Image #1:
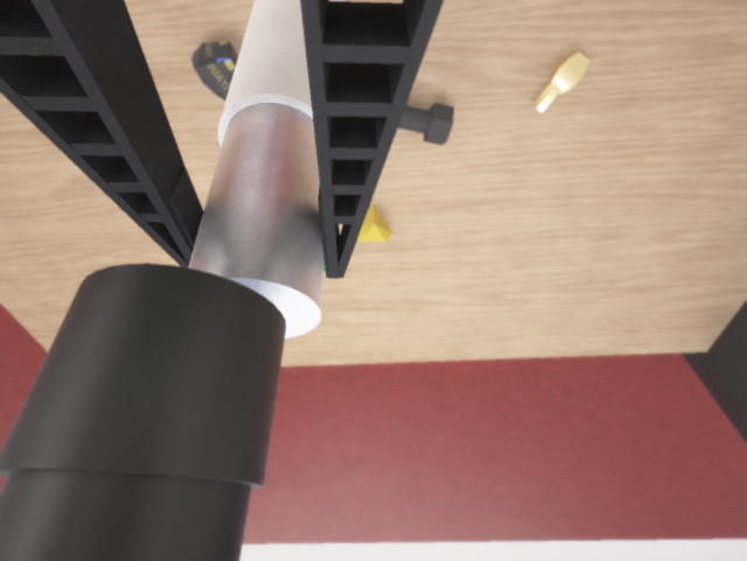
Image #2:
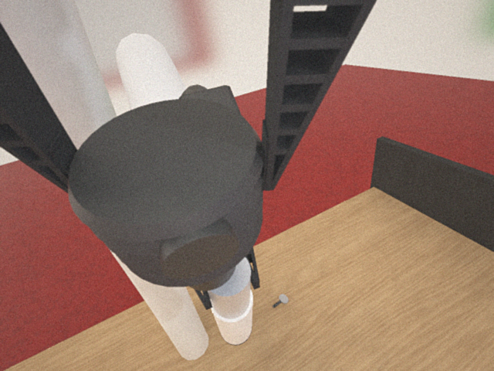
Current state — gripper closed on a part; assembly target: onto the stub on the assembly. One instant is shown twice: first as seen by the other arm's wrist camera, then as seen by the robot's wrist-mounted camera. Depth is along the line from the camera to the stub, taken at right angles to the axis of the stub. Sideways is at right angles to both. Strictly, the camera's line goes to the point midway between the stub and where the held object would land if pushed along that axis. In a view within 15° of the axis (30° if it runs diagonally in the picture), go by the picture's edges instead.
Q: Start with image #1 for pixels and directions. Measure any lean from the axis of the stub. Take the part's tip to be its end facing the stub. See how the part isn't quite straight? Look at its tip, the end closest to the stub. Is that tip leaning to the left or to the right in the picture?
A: Right
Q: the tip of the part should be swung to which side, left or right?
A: left
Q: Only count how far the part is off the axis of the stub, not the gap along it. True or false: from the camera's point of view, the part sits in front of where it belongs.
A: True
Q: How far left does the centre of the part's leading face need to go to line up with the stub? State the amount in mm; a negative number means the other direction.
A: -10.0
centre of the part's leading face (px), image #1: (191,314)
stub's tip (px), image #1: (252,313)
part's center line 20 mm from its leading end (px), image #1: (153,444)
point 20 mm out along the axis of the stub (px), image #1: (234,424)
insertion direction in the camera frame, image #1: [-0.01, -0.86, 0.52]
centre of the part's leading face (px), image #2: (207,261)
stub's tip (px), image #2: (226,271)
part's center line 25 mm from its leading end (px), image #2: (199,238)
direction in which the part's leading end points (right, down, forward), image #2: [0.04, 0.64, 0.77]
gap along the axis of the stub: 4.1 mm
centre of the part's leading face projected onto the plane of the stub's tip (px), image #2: (208,264)
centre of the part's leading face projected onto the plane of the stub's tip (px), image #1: (196,293)
